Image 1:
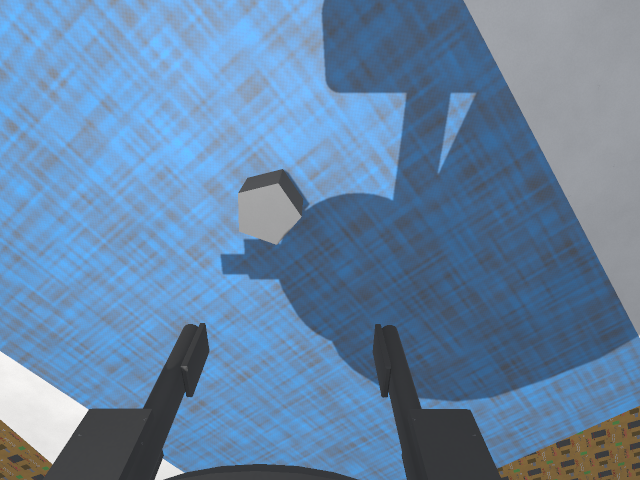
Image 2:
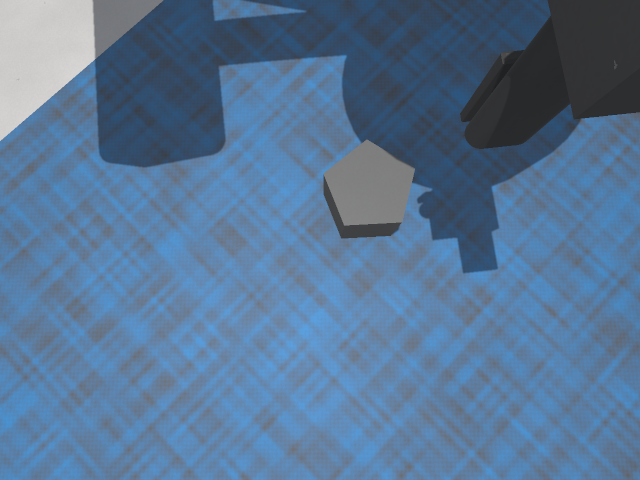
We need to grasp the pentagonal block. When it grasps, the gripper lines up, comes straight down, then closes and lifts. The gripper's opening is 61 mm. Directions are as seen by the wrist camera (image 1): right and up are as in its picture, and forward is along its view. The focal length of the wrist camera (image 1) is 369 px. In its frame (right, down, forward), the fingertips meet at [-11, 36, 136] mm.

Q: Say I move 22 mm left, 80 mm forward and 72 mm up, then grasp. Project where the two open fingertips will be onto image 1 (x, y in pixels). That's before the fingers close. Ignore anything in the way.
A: [212, 177] and [316, 178]

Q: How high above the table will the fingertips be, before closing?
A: 14 mm

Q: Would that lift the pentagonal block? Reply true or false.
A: true

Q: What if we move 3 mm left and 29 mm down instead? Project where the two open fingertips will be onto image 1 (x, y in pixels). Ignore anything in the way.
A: [199, 414] and [365, 414]

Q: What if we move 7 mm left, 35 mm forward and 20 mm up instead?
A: [215, 273] and [347, 274]

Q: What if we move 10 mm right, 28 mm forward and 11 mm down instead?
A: [250, 345] and [387, 346]

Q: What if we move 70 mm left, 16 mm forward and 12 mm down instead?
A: [49, 356] and [198, 356]

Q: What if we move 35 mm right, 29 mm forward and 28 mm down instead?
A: [306, 383] and [442, 384]

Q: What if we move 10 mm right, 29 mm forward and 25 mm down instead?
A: [249, 374] and [385, 375]

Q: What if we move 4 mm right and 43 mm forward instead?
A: [242, 313] and [368, 314]

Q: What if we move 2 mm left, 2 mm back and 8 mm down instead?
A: [201, 360] and [369, 361]
